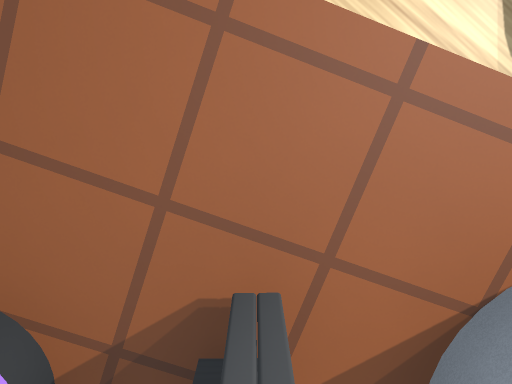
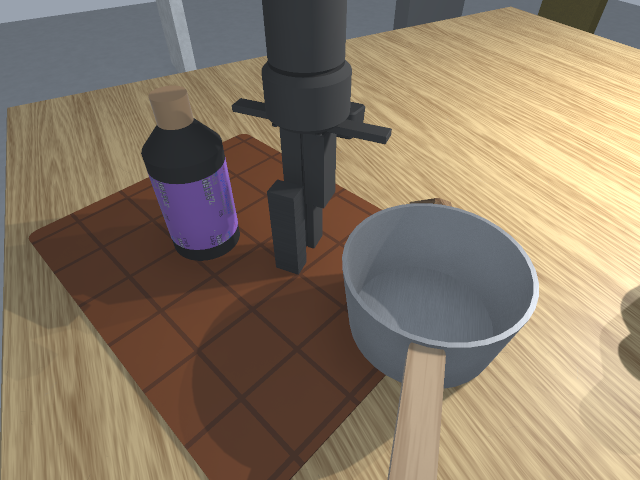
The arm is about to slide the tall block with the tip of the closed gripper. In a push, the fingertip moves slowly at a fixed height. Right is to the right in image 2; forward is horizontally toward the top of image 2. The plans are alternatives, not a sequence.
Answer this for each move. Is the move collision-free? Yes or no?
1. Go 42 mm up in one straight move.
Yes
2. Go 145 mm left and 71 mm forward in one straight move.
No
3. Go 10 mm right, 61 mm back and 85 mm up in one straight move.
No
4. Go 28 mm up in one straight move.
Yes
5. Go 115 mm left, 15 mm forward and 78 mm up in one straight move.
No
